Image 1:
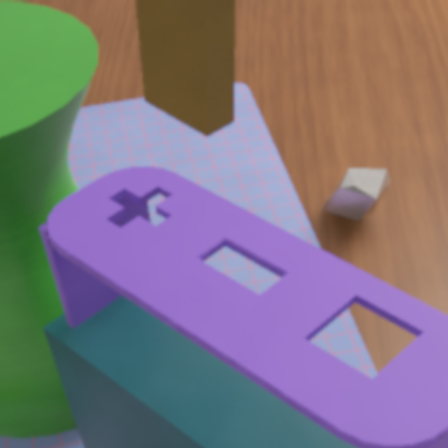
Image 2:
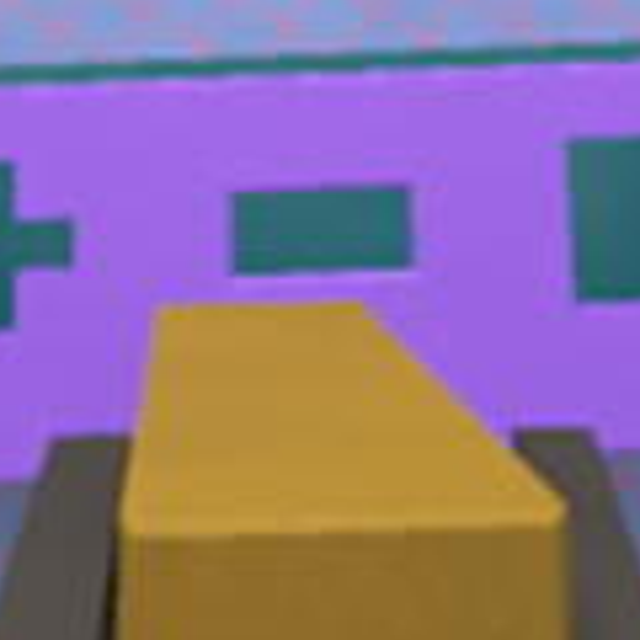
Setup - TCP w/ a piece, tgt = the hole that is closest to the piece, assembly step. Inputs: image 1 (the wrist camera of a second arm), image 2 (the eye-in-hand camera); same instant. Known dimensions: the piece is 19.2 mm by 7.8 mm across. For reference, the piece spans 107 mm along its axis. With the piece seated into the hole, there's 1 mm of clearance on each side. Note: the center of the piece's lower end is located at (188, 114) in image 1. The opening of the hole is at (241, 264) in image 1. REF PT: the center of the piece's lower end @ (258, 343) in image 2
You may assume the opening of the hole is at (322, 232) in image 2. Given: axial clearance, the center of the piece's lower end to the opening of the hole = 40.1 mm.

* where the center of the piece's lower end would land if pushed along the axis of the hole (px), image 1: (202, 266)
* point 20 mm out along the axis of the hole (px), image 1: (238, 196)
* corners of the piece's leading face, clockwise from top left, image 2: (164, 309), (351, 305), (352, 376), (163, 381)
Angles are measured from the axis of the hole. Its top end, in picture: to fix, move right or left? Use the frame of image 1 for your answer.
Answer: left
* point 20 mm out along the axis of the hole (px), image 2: (326, 248)
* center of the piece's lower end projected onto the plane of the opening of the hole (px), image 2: (261, 295)
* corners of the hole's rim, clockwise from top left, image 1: (198, 257), (224, 238), (286, 272), (259, 293)
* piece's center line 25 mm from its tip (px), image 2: (268, 375)
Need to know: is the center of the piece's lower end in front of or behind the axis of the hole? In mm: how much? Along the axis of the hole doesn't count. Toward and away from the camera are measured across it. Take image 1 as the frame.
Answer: 1 mm behind
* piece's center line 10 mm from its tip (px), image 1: (186, 66)
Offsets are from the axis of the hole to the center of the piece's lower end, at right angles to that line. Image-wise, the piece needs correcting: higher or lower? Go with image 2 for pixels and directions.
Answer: Higher
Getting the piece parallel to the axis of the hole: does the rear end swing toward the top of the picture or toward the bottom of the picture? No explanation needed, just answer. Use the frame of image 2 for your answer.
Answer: down
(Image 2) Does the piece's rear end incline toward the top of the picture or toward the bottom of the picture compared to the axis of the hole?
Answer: up
